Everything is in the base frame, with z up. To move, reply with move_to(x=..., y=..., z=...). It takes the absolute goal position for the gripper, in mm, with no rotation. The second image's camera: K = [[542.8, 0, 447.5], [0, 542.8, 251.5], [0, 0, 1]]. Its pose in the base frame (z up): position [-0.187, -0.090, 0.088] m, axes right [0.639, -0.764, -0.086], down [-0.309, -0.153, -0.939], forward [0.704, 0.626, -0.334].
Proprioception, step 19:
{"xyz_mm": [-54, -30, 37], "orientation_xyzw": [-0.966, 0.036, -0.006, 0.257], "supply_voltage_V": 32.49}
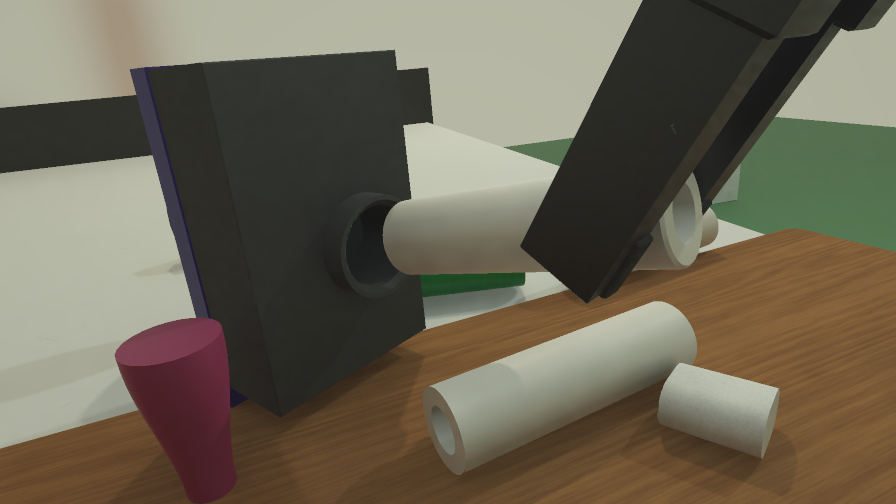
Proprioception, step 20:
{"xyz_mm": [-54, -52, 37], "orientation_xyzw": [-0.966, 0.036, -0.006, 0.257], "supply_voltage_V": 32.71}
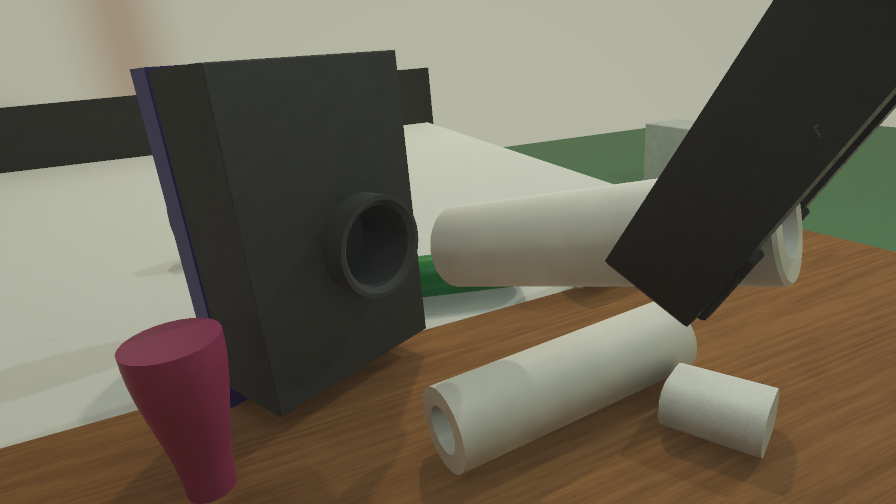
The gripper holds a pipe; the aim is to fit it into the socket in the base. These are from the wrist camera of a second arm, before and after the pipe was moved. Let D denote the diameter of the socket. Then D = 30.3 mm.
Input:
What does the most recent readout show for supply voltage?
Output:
32.71 V

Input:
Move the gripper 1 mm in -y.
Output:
move_to(x=-54, y=-53, z=37)

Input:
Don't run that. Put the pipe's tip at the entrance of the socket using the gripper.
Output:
move_to(x=-63, y=-24, z=35)

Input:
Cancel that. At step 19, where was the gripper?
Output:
[-54, -30, 37]
